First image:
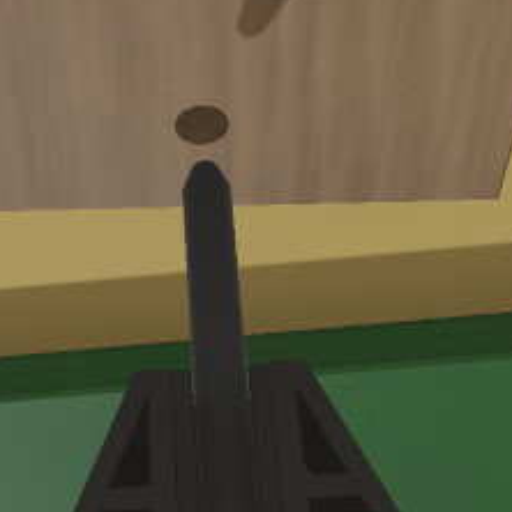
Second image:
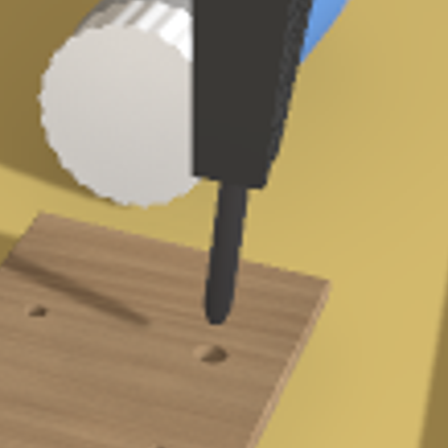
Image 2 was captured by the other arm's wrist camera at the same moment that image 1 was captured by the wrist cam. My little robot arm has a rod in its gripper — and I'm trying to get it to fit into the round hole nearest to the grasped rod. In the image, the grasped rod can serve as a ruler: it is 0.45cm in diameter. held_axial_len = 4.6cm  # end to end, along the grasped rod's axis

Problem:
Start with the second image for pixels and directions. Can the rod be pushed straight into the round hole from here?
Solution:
Yes. It's lined up and straight, so guide it straight in.
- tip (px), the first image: (205, 169)
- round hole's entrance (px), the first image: (201, 125)
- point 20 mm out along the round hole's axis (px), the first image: (213, 285)
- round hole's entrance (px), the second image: (210, 354)
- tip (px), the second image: (215, 320)
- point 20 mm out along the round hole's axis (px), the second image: (227, 239)
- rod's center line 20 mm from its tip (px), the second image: (231, 204)
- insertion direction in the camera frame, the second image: [-0.09, 0.76, 0.65]
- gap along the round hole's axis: 6.0 mm
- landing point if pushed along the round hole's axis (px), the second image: (211, 354)
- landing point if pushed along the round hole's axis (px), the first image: (201, 125)
